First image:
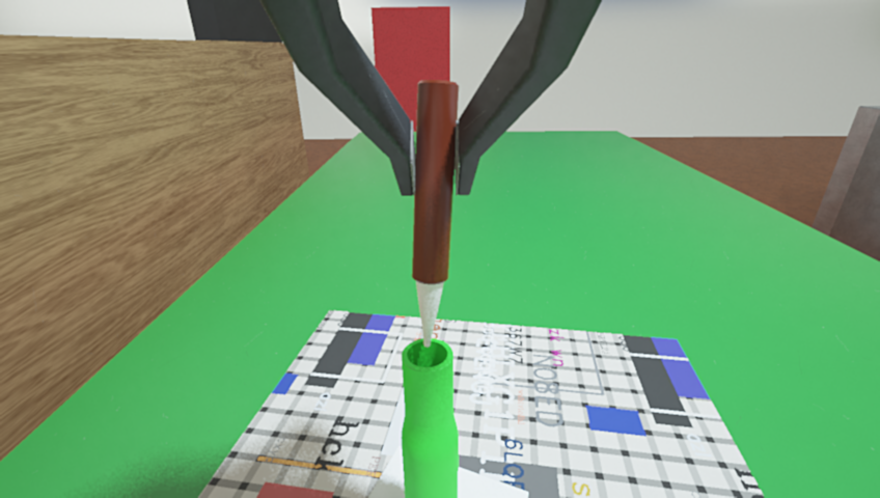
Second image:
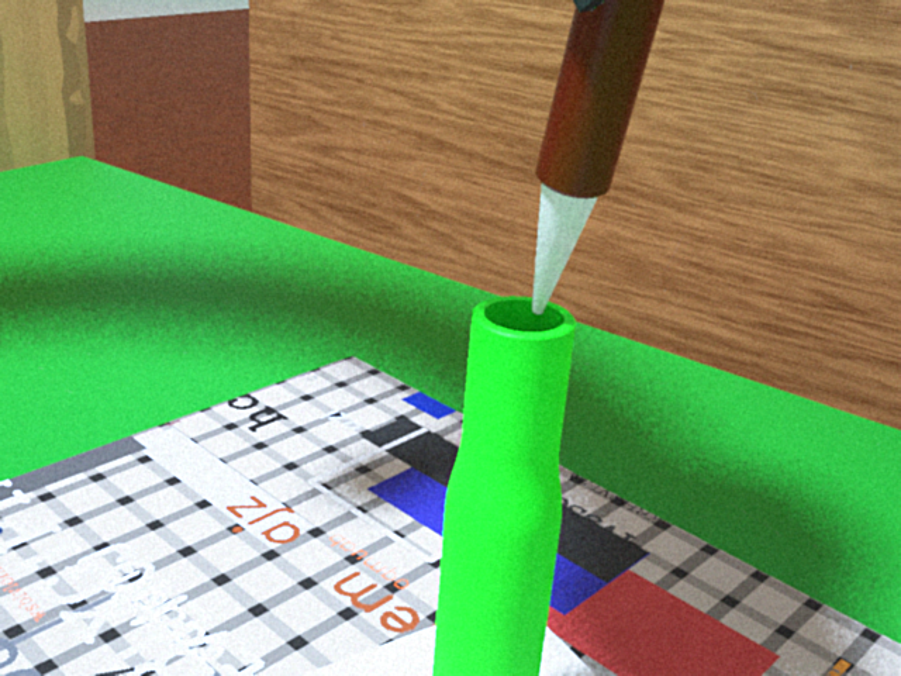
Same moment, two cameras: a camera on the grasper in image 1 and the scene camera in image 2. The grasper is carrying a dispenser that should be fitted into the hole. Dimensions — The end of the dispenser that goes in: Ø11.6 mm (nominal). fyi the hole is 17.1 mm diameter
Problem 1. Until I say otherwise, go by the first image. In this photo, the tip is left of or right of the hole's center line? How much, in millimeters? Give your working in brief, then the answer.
Tip at [427, 345], hole at [427, 353]
Gap along the axis ≈ 1.9 mm
Pushed straight in, it lands at [427, 349]
Its miss has a component of 0.0 px left
Scale that way ≈ 2.38 px/mm
Offset = 0.0 / 2.38 = 0.0 mm
Answer: 0.0 mm
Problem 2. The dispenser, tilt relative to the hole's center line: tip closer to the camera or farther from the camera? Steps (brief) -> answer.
Tip at [427, 345]
50 mm back along its center line: [432, 229]
If it were straight, that would be at [424, 236]
The difference has a component of 8.9 px farther from the camera
At about 1.03 px/mm, that's 8.9 / 1.03 = 8.6 mm
Its top leans asin(8.6 / 50) = 10° that way, so its tip points closer to the camera
Answer: closer
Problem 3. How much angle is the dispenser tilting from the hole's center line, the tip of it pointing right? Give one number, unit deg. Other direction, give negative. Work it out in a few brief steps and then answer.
Tip at [427, 345]
50 mm back along its center line: [432, 229]
If it were straight, that would be at [424, 236]
The difference has a component of 8.6 px right
At about 2.62 px/mm, that's 8.6 / 2.62 = 3.3 mm
Its top leans asin(3.3 / 50) = 4° that way, so its tip points left
Answer: -4
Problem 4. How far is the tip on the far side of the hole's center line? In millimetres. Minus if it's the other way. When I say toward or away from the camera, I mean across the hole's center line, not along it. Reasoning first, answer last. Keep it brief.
The first image: tip at [427, 345], hole at [427, 353]
The second image: tip at [537, 310], hole at [524, 315]
Let g be the gap along the axis, d the offset away from the first image's camera, and s the offset to the right in the first image
s ≈ 0.0 mm
In the first image it looks 3.3 mm out along the axis: 0.78 g + 0.63 d = 3.3
In the second image it looks 1.2 mm out along the axis: 0.92 g - 0.17 d - 0.35 s = 1.2
Solving: g = 1.8 mm, d = 2.9 mm
Answer: 2.9
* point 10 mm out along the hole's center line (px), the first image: [426, 333]
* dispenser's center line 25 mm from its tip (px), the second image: [565, 204]
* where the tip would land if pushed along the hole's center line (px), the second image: [536, 319]
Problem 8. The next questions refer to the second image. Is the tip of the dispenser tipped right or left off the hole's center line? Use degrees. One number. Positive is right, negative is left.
-7
